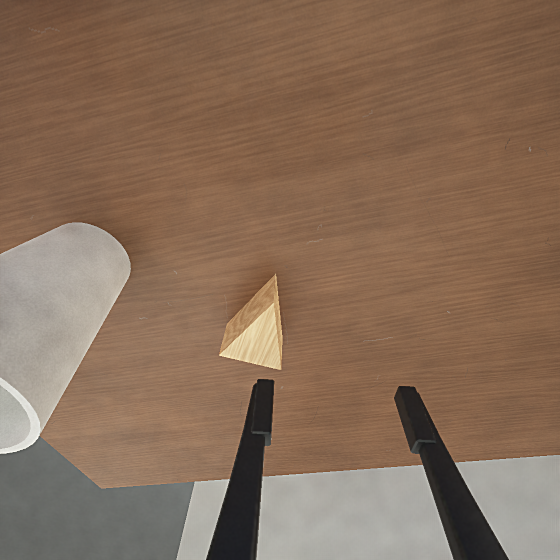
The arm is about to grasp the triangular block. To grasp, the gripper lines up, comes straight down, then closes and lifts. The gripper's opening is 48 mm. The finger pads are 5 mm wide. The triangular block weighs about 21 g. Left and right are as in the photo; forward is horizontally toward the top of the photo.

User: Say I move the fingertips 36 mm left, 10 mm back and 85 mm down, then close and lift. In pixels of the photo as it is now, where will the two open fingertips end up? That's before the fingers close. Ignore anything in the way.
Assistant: (224, 284) and (298, 287)

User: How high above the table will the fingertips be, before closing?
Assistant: 7 mm

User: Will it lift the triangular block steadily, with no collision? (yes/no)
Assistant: yes
